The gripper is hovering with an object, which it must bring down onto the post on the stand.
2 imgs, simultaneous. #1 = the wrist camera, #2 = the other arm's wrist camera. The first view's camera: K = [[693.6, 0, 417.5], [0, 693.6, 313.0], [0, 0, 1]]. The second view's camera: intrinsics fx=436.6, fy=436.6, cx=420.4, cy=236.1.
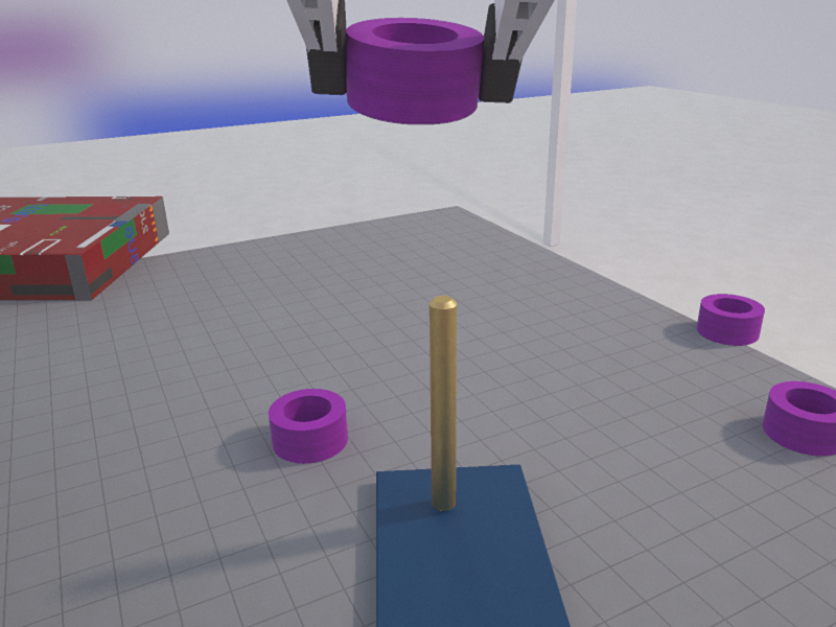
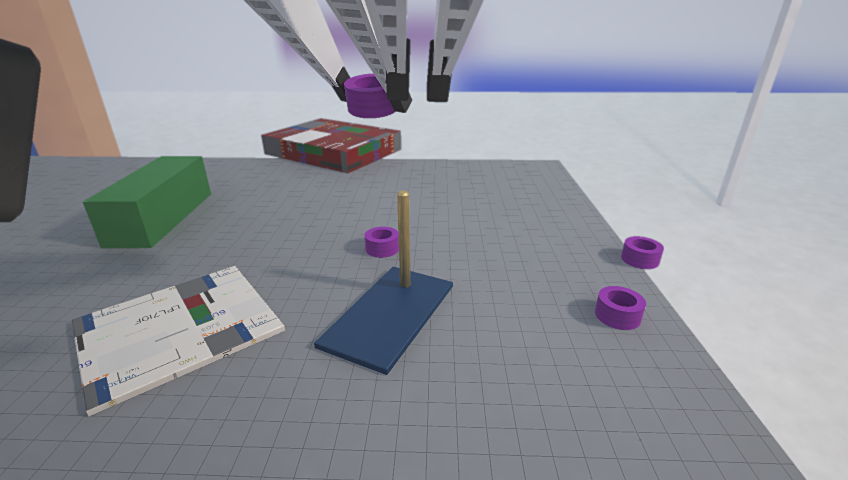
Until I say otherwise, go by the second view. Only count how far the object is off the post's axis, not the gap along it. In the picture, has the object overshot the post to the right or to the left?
It has overshot to the left.
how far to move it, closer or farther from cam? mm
farther, 9.5 mm
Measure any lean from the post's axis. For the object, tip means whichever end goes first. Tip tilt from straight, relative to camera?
10° away from the camera.
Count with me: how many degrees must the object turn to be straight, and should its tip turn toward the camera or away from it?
10 degrees, toward the camera.
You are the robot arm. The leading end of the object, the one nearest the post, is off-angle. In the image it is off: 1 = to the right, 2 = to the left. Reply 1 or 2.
1
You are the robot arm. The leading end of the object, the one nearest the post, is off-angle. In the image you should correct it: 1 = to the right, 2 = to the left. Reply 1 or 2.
2
